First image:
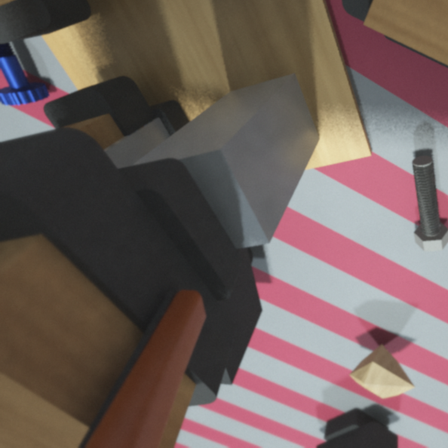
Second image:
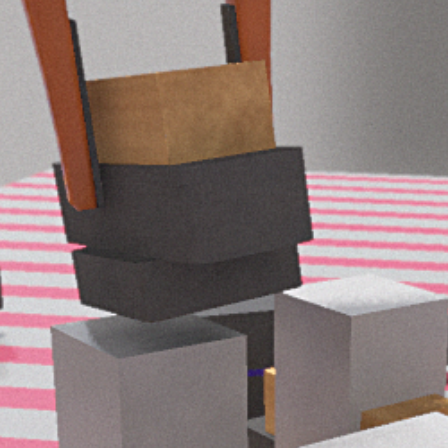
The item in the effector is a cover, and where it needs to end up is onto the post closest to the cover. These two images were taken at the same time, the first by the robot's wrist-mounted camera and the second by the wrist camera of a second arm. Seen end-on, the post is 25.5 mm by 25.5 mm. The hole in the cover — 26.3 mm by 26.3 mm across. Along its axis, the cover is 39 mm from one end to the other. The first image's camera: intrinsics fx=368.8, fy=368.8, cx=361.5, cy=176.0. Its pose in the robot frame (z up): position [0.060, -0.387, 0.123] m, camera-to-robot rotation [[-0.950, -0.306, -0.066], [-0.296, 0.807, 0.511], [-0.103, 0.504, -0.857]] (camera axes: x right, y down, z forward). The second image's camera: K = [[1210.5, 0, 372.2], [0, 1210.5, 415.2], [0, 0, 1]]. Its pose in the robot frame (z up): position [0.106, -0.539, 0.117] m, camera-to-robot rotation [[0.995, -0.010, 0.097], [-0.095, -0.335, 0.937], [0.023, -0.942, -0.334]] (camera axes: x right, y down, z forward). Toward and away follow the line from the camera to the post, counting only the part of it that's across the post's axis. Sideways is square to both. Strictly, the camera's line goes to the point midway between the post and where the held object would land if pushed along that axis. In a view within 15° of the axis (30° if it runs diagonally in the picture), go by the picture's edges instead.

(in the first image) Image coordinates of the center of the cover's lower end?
(151, 226)
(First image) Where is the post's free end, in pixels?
(197, 209)
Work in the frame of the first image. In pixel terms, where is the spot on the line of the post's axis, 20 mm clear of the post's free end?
(144, 273)
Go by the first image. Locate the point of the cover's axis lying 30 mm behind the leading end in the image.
(61, 361)
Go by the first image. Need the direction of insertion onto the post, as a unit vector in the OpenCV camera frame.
[0.10, -0.50, 0.86]
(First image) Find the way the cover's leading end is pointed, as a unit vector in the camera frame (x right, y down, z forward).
[0.00, -0.58, 0.81]
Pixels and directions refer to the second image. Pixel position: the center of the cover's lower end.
(190, 295)
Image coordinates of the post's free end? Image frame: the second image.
(147, 330)
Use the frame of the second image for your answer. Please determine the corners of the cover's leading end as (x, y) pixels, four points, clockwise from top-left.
(76, 304), (224, 271), (308, 286), (148, 324)
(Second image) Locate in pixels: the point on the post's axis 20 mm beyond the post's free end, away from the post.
(143, 219)
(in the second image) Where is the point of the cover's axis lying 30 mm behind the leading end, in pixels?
(163, 127)
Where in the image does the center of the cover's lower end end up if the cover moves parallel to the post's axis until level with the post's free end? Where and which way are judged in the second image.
(190, 324)
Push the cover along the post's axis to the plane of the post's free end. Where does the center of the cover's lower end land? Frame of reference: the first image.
(164, 212)
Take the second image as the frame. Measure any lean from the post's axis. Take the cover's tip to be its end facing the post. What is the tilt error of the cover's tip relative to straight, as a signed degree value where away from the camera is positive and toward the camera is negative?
-4°
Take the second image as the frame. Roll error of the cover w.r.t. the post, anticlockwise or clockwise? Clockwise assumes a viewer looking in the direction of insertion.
Clockwise
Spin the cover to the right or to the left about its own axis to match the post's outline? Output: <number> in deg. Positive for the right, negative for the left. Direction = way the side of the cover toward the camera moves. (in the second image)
4
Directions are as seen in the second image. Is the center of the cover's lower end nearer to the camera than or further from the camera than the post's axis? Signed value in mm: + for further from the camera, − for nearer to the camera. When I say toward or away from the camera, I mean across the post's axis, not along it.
3.3
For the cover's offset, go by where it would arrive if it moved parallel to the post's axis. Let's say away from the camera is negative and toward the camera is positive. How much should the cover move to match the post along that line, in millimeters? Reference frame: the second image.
+3.3 mm
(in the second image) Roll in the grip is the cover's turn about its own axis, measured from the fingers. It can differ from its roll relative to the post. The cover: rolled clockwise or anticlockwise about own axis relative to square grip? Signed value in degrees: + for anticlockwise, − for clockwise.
16
